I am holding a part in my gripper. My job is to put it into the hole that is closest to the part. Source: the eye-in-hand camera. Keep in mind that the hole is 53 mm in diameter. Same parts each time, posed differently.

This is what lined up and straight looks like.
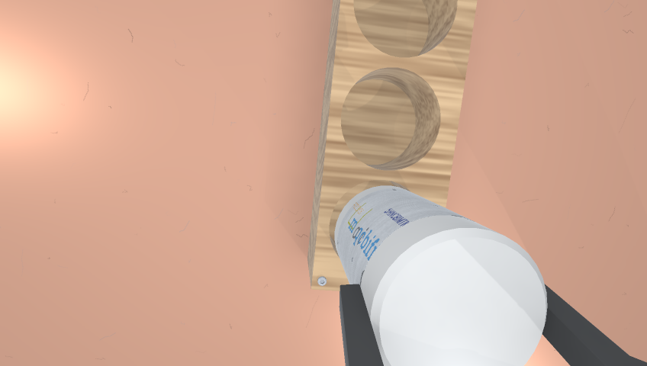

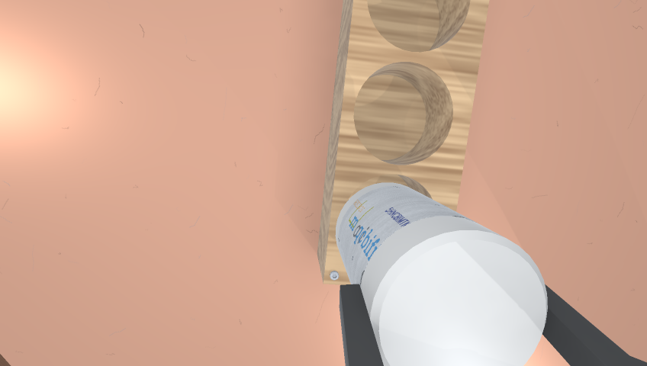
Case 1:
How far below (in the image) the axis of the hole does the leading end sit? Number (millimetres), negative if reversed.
1.2
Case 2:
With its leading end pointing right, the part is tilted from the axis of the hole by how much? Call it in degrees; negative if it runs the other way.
0
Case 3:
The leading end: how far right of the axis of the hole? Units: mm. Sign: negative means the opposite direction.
-6.2
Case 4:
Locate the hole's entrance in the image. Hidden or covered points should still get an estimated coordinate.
(389, 222)
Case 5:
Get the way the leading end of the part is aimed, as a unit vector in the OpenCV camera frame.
[-0.06, -0.16, 0.98]

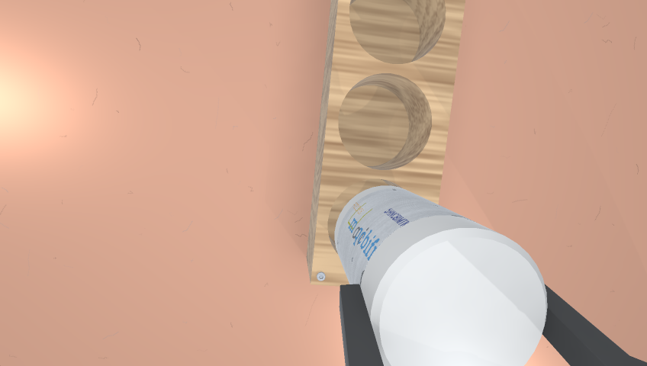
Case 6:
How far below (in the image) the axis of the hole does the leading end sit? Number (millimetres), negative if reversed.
-0.1
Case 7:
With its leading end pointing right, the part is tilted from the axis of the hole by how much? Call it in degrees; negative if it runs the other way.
1
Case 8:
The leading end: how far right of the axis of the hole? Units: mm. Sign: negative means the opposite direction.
-0.3
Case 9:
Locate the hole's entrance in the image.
(373, 224)
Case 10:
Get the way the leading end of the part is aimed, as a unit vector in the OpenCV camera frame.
[-0.07, -0.13, 0.99]

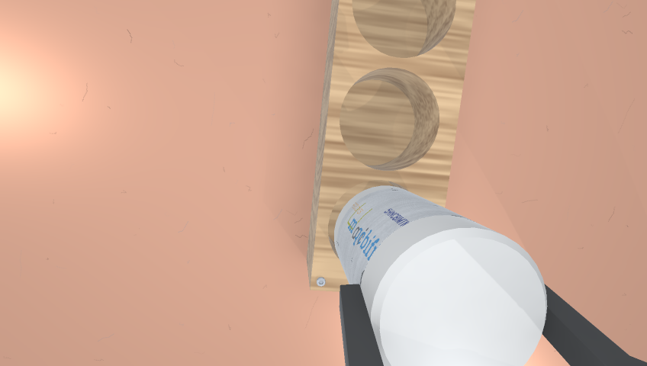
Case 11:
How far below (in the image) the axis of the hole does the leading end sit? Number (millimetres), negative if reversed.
0.0
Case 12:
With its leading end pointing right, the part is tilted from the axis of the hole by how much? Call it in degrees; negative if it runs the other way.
0
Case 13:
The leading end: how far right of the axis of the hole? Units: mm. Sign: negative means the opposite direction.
0.3
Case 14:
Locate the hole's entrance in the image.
(376, 228)
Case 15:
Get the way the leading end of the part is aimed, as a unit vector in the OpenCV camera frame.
[-0.08, -0.13, 0.99]

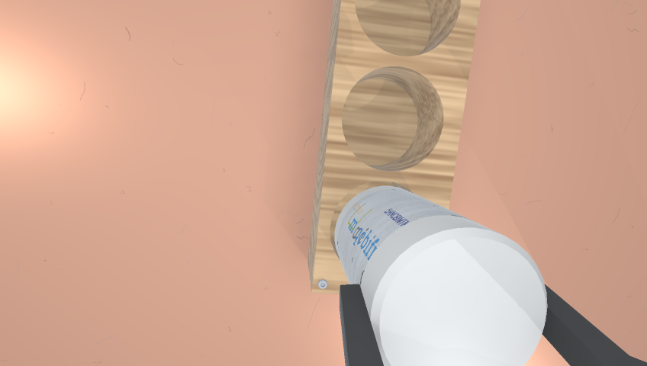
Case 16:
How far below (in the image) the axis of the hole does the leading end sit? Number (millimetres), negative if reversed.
0.0
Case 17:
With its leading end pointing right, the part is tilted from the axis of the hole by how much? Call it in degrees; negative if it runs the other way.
0
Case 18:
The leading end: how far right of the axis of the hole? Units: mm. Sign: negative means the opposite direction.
-0.1
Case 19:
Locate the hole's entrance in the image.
(379, 229)
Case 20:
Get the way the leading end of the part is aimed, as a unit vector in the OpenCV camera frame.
[-0.07, -0.13, 0.99]

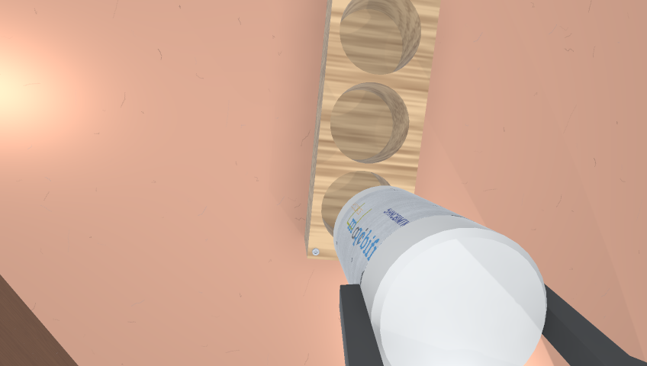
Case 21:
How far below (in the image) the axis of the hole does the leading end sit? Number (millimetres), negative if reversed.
0.0
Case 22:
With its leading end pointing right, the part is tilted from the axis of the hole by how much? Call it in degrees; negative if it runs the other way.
0
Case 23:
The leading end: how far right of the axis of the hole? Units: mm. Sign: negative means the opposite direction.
-0.7
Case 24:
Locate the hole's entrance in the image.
(359, 209)
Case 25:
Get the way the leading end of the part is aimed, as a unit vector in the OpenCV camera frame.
[-0.08, -0.13, 0.99]

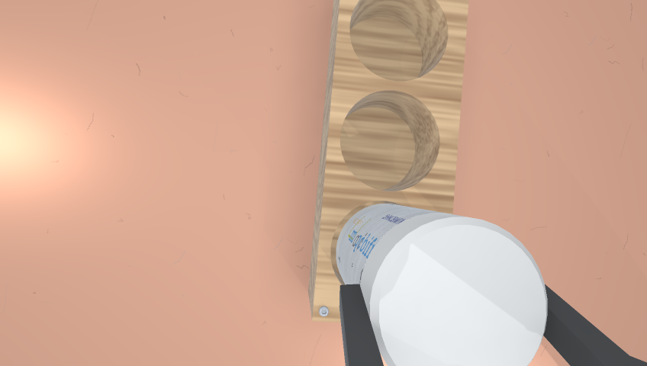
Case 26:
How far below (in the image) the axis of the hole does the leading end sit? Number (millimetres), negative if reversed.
0.0
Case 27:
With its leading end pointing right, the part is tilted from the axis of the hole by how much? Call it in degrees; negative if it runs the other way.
0
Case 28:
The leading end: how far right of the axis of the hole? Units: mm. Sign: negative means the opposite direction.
1.1
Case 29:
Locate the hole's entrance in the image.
(381, 251)
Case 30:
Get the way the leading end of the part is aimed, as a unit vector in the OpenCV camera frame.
[-0.06, 0.02, 1.00]

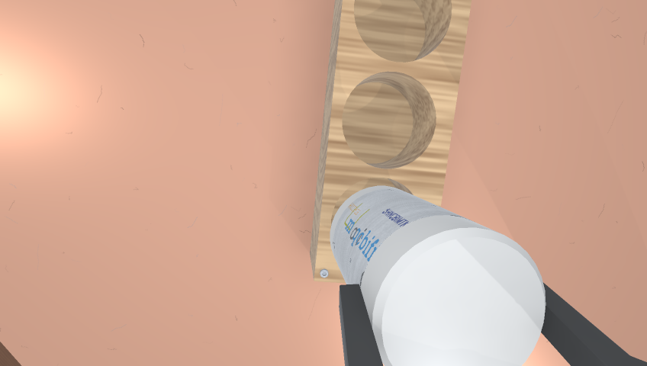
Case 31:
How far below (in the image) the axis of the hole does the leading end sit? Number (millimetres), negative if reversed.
0.0
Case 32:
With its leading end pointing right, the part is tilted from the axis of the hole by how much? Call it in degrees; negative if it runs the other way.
-2
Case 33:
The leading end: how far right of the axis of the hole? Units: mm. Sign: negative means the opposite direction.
-4.7
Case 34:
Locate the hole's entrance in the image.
(376, 223)
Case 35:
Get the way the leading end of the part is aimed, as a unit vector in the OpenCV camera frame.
[-0.11, -0.13, 0.99]
